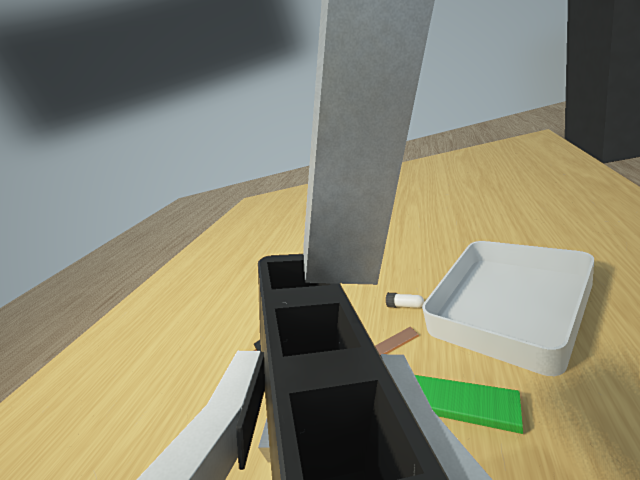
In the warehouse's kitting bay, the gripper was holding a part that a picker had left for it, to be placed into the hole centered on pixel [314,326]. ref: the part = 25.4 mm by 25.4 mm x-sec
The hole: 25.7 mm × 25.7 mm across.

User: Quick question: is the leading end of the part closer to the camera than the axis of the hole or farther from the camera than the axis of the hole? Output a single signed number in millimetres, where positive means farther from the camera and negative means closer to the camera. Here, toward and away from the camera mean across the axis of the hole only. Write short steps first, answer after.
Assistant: Tip at (337, 264), hole at (314, 326)
Gap along the axis ≈ 16.1 mm
Pushed straight in, it lands at (334, 300)
Its miss has a component of 27.0 px farther from the camera
Scale that way ≈ 1.57 px/mm
Offset = 27.0 / 1.57 = 17.2 mm
Answer: 17.2

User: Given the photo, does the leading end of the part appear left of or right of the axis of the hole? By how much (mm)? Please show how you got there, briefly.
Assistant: Tip at (337, 264), hole at (314, 326)
Gap along the axis ≈ 16.1 mm
Pushed straight in, it lands at (334, 300)
Its miss has a component of 17.8 px right
Scale that way ≈ 2.65 px/mm
Offset = 17.8 / 2.65 = 6.7 mm
Answer: right, 6.7 mm

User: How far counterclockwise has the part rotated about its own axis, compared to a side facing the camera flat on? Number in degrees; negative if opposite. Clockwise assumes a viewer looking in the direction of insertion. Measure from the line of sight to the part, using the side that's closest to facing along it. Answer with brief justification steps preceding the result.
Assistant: Across its tip, its midline runs from (304, 263) to (369, 266)
Square to the camera, that would run from (304, 260) to (370, 269)
So it's rolled about 11° counterclockwise
Answer: 11

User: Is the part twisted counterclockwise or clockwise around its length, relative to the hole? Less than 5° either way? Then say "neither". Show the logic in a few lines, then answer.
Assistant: Across its tip, its midline runs from (304, 263) to (369, 266)
Matched to the hole, that would run from (304, 266) to (368, 263)
So it's rolled about 8° clockwise
Answer: clockwise

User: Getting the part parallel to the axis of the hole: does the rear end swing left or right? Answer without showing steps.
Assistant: left

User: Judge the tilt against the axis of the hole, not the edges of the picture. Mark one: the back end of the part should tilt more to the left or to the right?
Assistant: left

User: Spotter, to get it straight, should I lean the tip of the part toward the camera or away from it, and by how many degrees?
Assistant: Toward the camera, 3°

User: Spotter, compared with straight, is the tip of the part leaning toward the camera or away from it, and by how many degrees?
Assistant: Away from the camera, 3°
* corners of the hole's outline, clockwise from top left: (274, 308), (339, 302), (361, 347), (282, 356)
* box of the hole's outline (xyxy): [274, 302, 361, 356]
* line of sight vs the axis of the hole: 52°
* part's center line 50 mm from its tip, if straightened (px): (348, 126)
